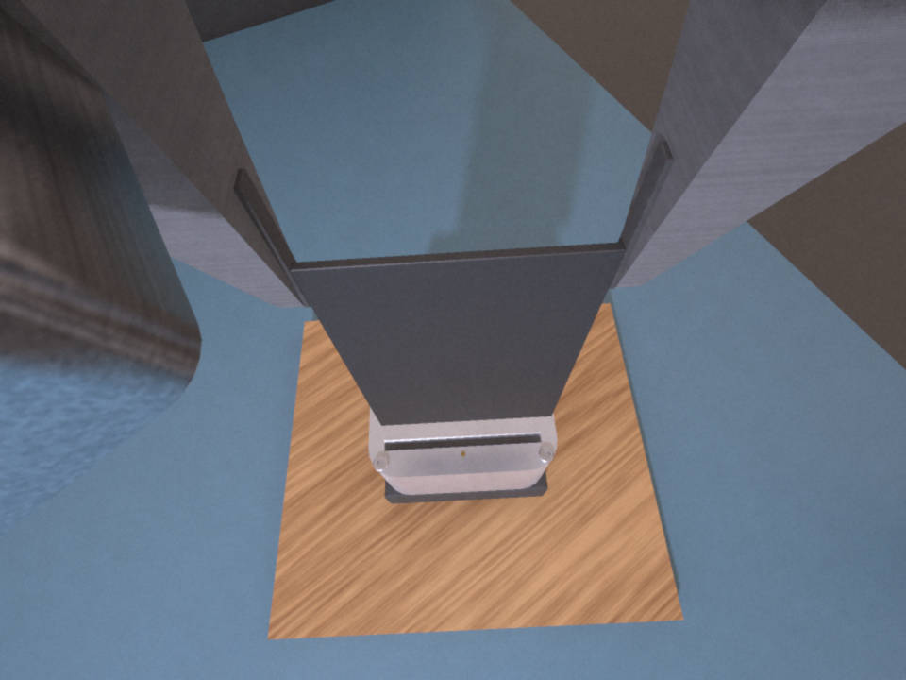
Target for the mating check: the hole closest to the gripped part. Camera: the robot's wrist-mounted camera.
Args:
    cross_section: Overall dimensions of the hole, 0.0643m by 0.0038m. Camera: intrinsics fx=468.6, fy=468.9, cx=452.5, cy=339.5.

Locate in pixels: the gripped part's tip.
x=465, y=418

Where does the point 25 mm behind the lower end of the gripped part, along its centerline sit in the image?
x=464, y=394

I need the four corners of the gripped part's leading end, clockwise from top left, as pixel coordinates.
x=383, y=420, x=549, y=411, x=549, y=416, x=382, y=426

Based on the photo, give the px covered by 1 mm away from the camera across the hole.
2.4

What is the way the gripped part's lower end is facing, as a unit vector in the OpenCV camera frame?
[0.04, 0.46, 0.88]

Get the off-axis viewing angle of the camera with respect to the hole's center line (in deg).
15

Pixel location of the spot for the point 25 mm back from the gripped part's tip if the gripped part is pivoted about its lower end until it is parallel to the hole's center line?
x=464, y=394

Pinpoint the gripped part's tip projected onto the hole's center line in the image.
x=460, y=424

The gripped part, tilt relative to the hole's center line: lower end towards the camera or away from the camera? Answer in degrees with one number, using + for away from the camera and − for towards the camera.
0

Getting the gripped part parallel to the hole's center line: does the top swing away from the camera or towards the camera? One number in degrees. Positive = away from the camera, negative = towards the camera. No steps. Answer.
0

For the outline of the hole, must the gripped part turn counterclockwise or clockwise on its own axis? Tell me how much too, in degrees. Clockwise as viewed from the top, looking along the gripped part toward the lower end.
0°

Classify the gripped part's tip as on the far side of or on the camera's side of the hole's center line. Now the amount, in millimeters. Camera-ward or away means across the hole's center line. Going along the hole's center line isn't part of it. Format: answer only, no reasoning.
2.2 mm to the far side
